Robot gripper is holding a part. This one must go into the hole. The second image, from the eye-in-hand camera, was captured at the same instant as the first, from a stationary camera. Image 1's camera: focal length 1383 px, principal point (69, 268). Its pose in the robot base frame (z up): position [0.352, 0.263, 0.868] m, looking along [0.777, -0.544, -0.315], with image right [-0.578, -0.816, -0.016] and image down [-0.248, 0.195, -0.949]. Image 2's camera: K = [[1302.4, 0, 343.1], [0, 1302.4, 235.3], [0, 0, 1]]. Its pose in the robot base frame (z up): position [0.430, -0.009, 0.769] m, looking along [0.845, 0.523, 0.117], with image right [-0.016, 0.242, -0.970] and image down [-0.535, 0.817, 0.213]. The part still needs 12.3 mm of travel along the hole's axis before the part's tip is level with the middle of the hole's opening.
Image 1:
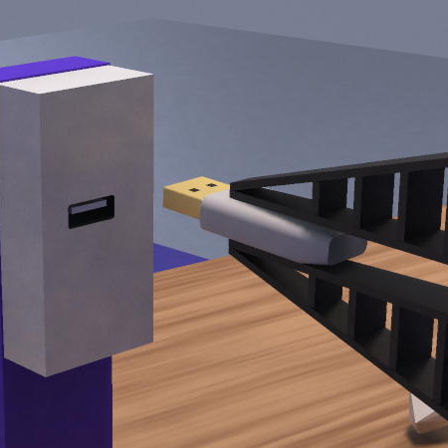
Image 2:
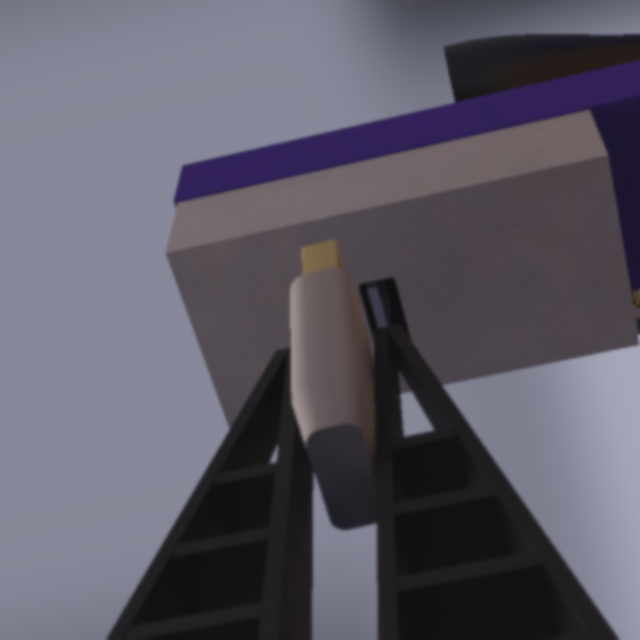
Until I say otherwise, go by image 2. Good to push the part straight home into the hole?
Not yet. Swing the part's rear end 3° left and 4° away from the camera, pivoting on its tip. Shift the part 7 mm right and 13 mm away from the camera. Then guide it straight in.

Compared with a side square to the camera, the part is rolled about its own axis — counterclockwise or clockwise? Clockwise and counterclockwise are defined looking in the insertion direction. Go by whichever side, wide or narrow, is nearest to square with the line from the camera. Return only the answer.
Counterclockwise

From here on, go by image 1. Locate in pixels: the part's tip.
(182, 191)

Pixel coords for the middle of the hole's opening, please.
(91, 211)

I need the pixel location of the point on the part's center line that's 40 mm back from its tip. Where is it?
(336, 242)

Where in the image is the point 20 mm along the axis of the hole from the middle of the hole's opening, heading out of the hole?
(155, 232)

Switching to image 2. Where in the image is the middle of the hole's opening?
(386, 318)

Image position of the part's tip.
(330, 283)

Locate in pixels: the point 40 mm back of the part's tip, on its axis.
(344, 462)

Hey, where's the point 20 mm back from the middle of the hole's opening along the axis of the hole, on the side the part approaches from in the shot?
(390, 402)

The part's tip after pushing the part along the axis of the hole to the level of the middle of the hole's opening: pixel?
(331, 237)

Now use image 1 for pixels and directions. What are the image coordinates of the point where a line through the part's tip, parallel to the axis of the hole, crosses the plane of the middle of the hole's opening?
(142, 180)
